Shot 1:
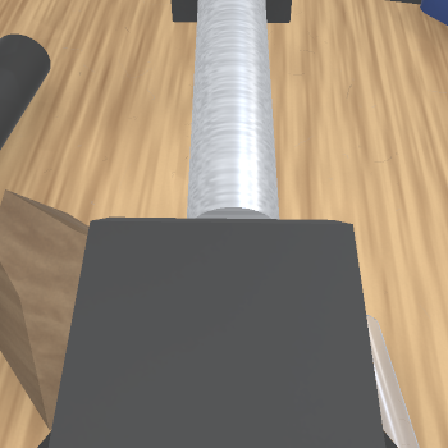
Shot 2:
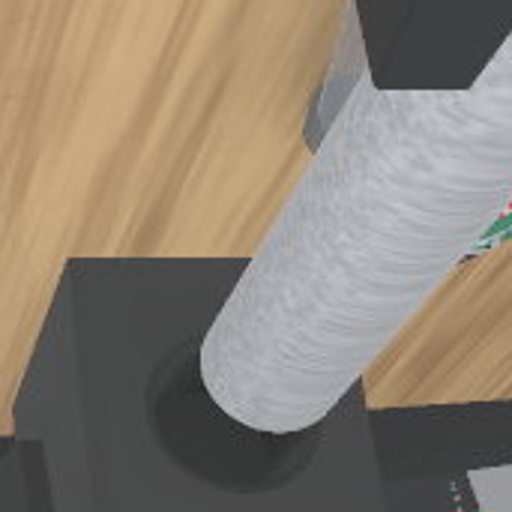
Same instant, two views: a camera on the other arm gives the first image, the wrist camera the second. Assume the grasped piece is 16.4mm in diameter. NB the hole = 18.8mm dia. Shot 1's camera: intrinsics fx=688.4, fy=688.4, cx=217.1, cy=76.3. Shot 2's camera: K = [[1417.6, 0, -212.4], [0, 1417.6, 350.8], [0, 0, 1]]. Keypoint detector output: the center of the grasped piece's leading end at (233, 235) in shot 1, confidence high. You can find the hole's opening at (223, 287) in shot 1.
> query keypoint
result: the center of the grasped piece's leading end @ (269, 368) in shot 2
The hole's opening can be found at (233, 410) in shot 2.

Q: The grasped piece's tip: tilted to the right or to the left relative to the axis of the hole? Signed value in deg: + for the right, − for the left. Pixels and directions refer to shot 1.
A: +1

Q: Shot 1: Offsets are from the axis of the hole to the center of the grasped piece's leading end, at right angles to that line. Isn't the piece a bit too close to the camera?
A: No

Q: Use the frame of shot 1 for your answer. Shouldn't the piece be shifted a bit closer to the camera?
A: Yes
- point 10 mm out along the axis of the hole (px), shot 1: (224, 234)
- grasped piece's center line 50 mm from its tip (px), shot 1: (231, 46)
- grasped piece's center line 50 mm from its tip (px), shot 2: (442, 130)
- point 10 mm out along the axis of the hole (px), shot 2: (257, 377)
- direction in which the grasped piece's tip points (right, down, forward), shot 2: [0.01, 0.42, 0.91]
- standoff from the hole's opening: 10.6 mm
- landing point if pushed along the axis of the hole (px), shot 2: (243, 402)
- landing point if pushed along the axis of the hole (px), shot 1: (232, 291)
